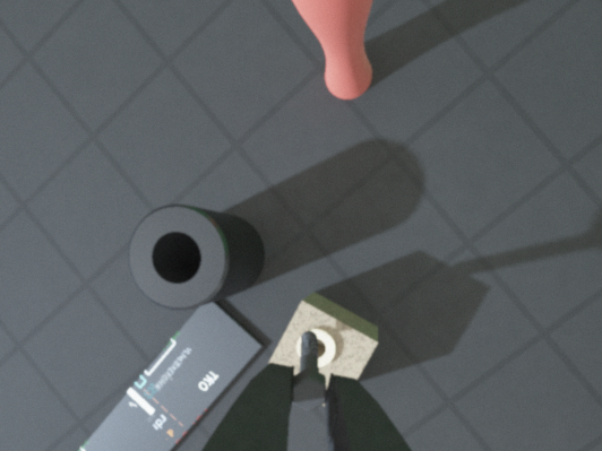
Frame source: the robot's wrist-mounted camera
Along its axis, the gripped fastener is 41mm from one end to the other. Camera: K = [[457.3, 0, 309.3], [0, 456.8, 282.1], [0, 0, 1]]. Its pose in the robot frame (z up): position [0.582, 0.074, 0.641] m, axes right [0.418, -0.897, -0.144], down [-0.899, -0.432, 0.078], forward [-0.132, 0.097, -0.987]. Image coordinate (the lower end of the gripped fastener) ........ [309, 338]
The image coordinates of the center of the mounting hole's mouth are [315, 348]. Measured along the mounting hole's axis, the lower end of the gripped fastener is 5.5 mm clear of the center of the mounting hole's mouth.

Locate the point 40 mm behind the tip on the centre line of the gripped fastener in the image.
[309, 393]
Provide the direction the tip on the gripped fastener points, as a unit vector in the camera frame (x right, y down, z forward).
[0.00, -0.25, 0.97]
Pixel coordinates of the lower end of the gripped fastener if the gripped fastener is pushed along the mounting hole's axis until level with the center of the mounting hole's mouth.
[311, 335]
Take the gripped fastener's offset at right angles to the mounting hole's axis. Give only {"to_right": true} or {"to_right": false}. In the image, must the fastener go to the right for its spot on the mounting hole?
{"to_right": true}
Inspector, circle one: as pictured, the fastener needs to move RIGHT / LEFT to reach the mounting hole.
Right
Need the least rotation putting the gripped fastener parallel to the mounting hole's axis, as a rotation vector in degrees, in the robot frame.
[-12, 6, 0]
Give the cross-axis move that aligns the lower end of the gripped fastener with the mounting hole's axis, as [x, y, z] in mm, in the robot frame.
[-3.7, -3.6, 0.0]
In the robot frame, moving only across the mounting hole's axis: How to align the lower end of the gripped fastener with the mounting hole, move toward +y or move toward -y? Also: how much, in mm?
-y, 3.6 mm
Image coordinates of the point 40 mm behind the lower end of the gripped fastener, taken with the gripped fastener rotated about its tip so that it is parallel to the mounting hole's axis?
[287, 367]
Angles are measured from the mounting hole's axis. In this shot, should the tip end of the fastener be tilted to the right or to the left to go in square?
It should be tilted to the right.
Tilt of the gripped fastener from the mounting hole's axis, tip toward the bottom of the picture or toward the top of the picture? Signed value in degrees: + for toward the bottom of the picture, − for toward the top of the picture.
-10
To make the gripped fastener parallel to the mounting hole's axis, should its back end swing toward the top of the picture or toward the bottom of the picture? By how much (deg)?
up, 10 deg
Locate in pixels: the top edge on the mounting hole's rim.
[315, 338]
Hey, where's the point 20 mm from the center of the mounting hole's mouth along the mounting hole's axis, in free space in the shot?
[307, 362]
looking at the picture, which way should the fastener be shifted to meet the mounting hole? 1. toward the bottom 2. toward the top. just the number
1
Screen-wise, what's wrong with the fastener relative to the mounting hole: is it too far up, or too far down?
It's too far up on the screen.
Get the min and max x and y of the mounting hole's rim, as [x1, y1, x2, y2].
[305, 338, 326, 358]
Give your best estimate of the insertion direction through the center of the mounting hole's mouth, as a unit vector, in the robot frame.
[0.00, 0.00, -1.00]
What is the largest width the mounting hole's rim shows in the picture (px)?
20 px
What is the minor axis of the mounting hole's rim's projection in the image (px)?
20 px
